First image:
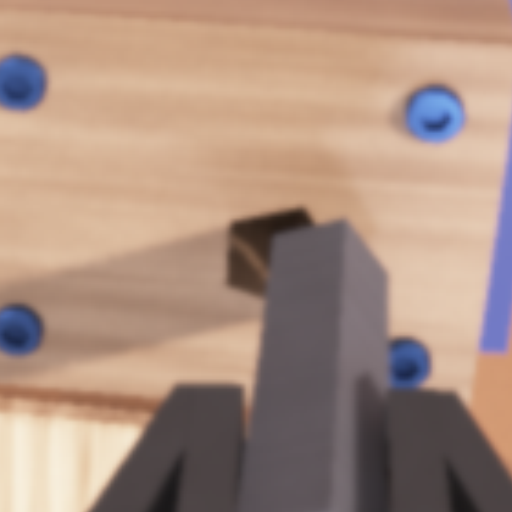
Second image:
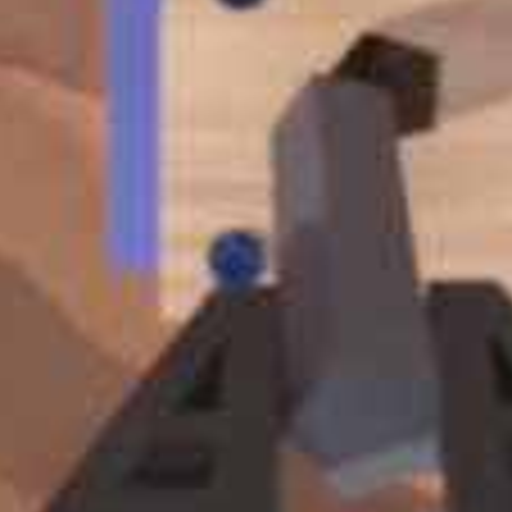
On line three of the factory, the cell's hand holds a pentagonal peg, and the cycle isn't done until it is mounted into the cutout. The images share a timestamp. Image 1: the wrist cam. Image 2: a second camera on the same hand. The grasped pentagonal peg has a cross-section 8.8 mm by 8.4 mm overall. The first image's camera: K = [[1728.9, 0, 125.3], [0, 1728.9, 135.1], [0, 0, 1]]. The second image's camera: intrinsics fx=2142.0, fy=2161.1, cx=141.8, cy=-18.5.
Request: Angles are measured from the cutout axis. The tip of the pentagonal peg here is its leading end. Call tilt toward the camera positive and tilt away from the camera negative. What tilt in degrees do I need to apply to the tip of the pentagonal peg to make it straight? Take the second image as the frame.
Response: -3°
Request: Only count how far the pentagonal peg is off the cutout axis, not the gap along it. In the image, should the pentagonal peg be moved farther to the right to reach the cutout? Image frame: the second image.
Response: Yes
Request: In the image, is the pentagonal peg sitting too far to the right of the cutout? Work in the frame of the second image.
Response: No
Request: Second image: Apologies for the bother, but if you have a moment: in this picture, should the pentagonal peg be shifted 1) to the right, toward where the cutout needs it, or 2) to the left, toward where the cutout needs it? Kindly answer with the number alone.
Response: 1
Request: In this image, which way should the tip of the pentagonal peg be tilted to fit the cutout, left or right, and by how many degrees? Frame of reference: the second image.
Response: Right, 2 degrees
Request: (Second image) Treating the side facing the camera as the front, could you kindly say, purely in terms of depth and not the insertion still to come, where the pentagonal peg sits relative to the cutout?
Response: Behind it
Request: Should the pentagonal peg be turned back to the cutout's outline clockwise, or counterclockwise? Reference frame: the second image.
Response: clockwise
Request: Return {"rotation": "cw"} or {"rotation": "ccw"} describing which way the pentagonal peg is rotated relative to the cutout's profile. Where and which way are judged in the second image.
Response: {"rotation": "ccw"}
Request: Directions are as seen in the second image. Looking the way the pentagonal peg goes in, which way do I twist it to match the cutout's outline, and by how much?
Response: Clockwise, 4°
